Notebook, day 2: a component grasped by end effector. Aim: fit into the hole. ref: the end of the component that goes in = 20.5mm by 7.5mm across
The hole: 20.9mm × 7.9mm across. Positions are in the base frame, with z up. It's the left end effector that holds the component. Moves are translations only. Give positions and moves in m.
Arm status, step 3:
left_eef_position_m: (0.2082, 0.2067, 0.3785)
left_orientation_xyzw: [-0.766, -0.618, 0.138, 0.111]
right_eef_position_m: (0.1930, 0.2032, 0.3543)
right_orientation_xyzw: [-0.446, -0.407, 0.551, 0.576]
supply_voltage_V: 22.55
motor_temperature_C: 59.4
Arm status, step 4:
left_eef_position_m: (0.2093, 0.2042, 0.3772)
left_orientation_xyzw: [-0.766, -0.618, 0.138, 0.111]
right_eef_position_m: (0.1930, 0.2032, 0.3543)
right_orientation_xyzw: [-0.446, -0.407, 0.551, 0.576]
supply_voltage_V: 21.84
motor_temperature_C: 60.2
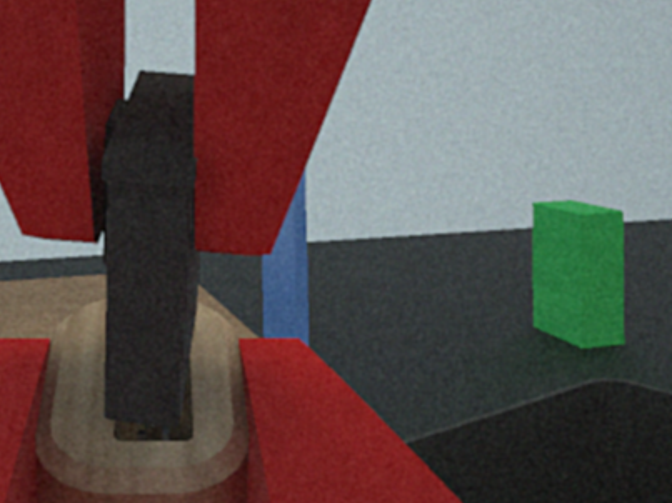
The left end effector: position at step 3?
(0.2082, 0.2067, 0.3785)
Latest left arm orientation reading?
[-0.766, -0.618, 0.138, 0.111]
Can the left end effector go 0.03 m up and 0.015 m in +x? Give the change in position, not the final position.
(0.0150, 0.0000, 0.0300)
